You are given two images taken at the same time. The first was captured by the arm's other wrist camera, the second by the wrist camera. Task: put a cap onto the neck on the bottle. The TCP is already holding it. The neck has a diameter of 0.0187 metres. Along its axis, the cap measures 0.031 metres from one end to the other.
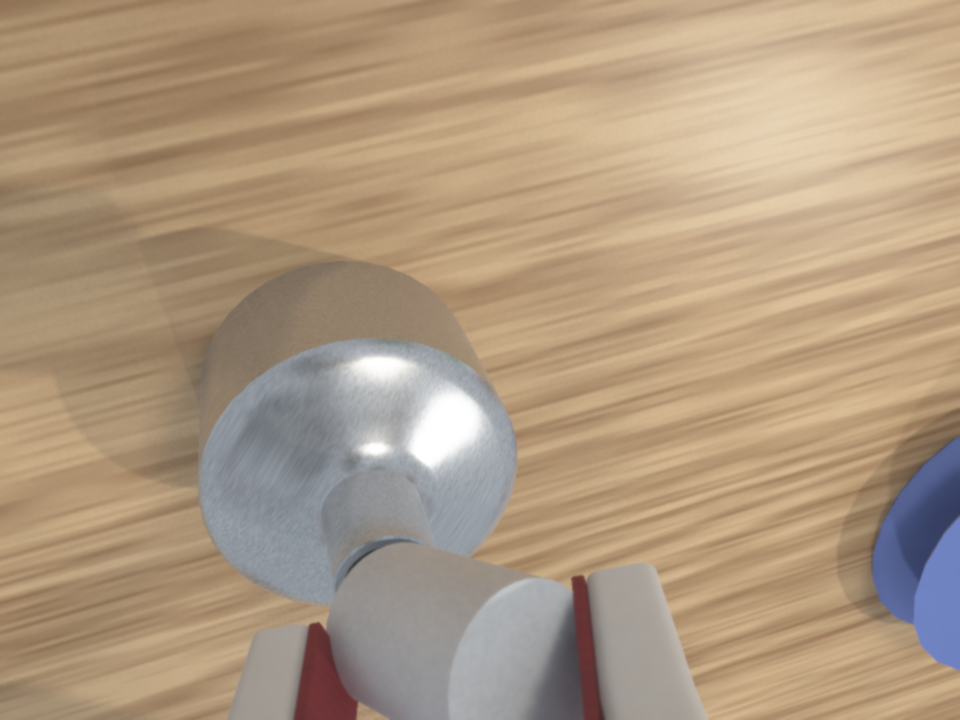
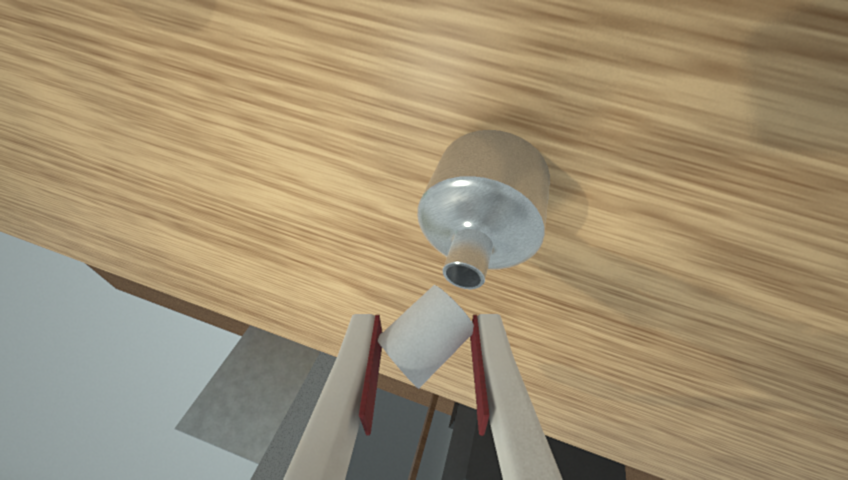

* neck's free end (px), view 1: x=388, y=582
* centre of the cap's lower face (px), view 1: x=396, y=623
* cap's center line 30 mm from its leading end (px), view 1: x=524, y=675
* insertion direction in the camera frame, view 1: [-0.25, -0.45, 0.86]
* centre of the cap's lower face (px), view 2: x=454, y=307
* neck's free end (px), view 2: x=463, y=276
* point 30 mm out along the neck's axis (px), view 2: x=443, y=341
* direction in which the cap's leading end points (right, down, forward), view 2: [0.73, -0.63, 0.26]
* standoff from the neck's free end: 13 mm
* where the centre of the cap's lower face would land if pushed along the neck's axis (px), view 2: x=462, y=281
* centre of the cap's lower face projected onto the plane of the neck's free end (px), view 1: x=383, y=567
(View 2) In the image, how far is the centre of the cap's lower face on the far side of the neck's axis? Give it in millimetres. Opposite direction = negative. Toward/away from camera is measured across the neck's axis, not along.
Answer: +3
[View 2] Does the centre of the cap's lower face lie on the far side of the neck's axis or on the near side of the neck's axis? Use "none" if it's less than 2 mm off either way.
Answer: far side
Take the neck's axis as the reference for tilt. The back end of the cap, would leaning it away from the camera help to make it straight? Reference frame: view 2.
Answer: No
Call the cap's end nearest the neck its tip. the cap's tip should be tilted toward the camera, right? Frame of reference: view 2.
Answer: no
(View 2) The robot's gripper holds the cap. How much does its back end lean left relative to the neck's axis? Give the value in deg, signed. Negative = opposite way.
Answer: +29
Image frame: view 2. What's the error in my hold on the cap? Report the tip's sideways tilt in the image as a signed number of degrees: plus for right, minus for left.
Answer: 29°
